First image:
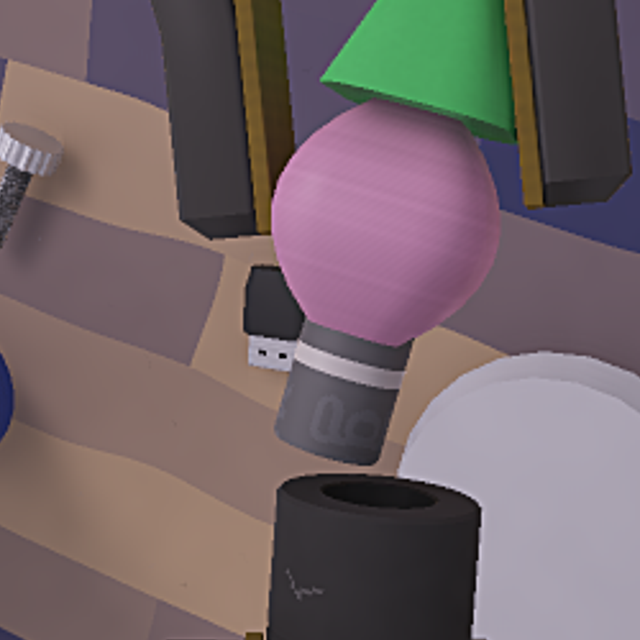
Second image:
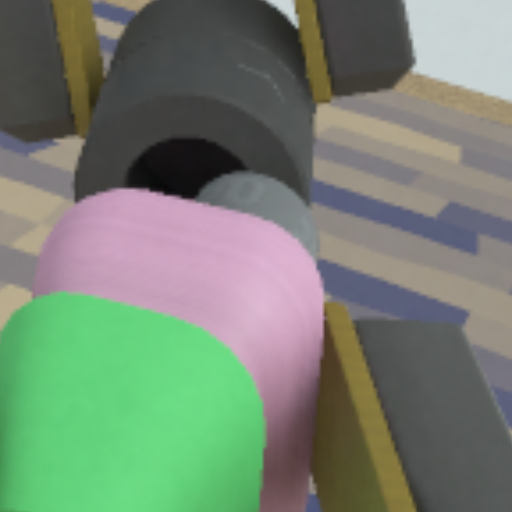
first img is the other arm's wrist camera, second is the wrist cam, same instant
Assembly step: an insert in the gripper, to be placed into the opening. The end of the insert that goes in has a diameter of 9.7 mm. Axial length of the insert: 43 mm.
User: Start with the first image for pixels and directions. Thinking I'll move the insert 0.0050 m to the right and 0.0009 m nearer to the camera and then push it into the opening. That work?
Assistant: No. Swing the insert's back end 12° to the left, pivoting on its tip. Then make that move, and push it straight in.
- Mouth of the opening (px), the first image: [379, 494]
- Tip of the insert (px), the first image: [325, 447]
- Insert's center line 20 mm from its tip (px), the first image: [388, 230]
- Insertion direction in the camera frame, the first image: [-0.07, 1.00, 0.02]
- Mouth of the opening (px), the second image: [189, 200]
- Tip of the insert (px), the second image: [255, 231]
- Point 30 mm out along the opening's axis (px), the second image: [146, 426]
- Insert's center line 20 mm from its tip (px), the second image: [174, 376]
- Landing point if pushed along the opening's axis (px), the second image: [258, 209]
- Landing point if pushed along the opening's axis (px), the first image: [322, 486]
